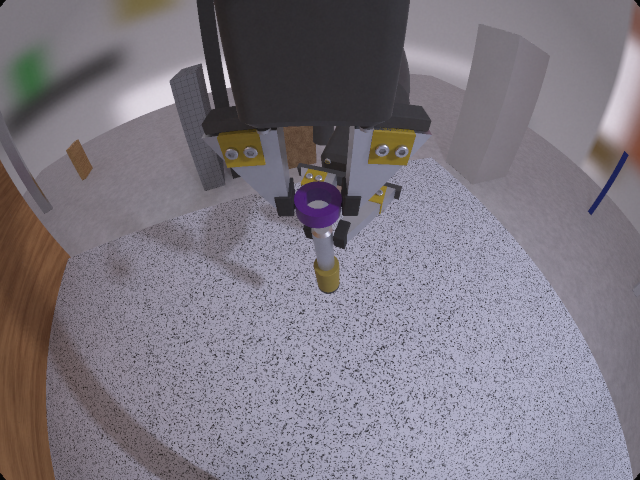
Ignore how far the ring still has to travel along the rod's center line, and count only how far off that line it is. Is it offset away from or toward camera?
Toward
